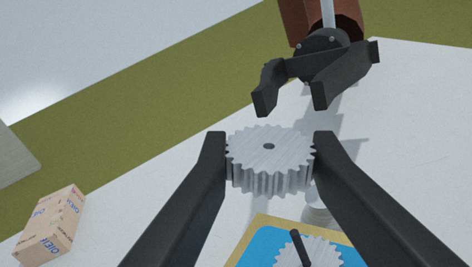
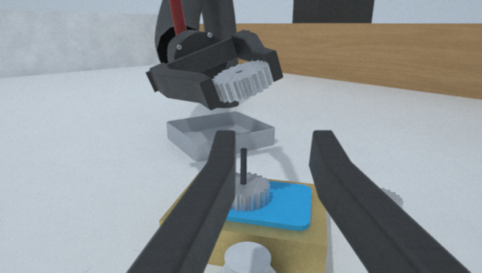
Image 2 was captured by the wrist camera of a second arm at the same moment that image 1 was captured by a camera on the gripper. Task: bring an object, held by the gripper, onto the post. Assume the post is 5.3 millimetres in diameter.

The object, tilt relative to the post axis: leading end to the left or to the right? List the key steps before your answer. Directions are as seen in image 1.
Leading end at (267, 169)
10 mm back along its center line: (268, 152)
If it were straight, that would be at (261, 153)
The difference has a component of 7.2 px to the right
At about 2.11 px/mm, that's 7.2 / 2.11 = 3.4 mm
Its top leans asin(3.4 / 10) = 20° that way, so its leading end points to the left
Answer: Left
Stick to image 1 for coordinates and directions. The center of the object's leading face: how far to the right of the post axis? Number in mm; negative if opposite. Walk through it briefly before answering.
Leading end at (267, 169), post at (293, 232)
Gap along the axis ≈ 47.5 mm
Pushed straight on, it lands at (293, 231)
Its miss has a component of 0.2 px to the left
Scale that way ≈ 1.78 px/mm
Offset = 0.2 / 1.78 = 0.1 mm
Answer: -0.1
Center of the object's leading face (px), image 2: (244, 88)
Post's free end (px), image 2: (243, 149)
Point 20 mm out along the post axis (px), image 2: (244, 124)
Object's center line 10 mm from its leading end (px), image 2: (240, 76)
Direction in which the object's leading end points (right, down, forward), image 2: [0.31, 0.85, 0.42]
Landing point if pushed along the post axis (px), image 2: (244, 149)
